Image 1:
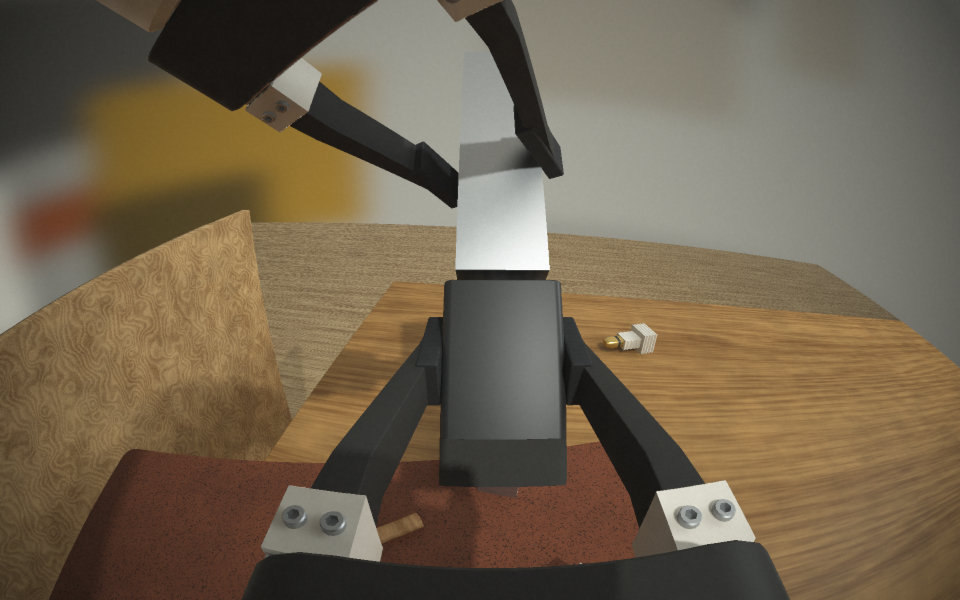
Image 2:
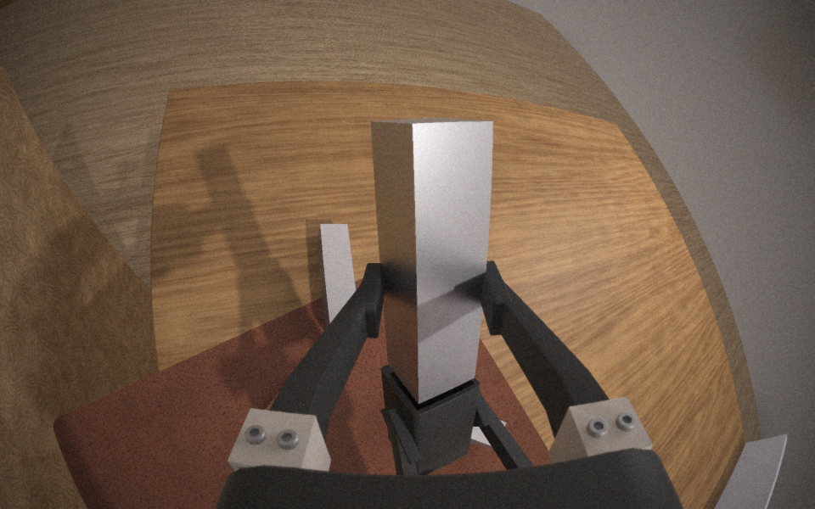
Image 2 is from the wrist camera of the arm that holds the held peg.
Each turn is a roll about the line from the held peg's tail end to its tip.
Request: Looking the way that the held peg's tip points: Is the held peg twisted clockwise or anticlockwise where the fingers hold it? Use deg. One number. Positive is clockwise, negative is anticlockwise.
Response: -30
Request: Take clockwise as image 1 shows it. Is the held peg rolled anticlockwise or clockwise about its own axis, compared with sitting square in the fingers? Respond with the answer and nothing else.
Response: Clockwise
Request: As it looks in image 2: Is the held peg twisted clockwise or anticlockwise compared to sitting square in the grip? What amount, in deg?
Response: 30° anticlockwise
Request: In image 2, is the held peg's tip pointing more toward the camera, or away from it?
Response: Away
